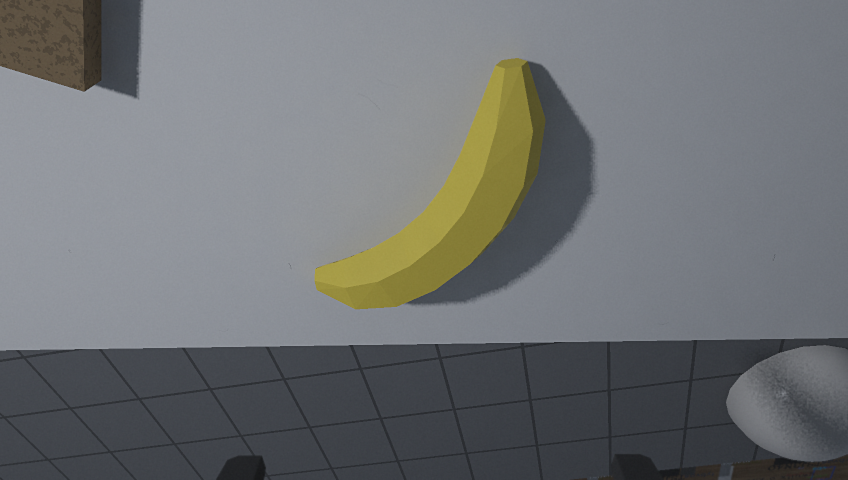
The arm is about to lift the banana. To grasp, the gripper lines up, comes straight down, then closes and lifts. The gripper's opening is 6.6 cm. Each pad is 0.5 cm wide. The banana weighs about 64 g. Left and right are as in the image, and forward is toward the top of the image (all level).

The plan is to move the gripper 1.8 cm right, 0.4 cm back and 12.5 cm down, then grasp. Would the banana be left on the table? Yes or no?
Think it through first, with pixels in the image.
Open fingertips: [394, 171] and [566, 168]
Their height above the table: 1.0 cm
Way in: clear.
The fingers overlap it by 1.8 cm from their tips.
Width at the pads: 3.3 cm
Once gripped, the pads press on it about 10° from head-on.
Weight: about 64 g
Center of mass: [442, 223], 3.3 cm horizontally from the middle of where it's gripped
The pads can hold that.
Answer: No

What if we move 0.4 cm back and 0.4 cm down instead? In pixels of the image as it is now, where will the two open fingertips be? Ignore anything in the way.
[272, 457] and [603, 456]
